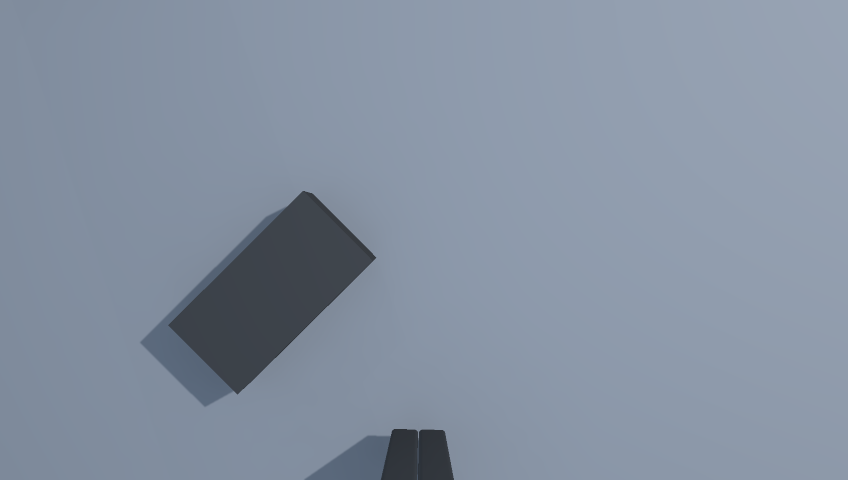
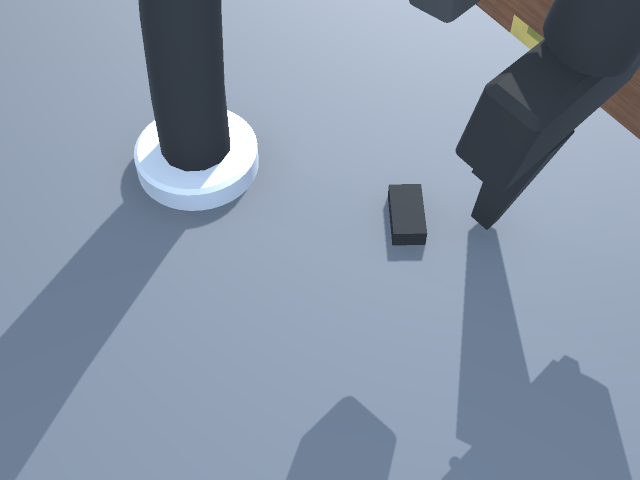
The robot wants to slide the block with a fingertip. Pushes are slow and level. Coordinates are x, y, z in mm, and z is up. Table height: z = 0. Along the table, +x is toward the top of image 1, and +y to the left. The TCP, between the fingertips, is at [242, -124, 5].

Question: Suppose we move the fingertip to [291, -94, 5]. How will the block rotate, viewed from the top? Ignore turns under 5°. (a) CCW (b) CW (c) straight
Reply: a

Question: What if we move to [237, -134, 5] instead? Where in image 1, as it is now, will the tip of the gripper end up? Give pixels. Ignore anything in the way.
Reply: [459, 473]

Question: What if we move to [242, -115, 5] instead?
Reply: [384, 454]
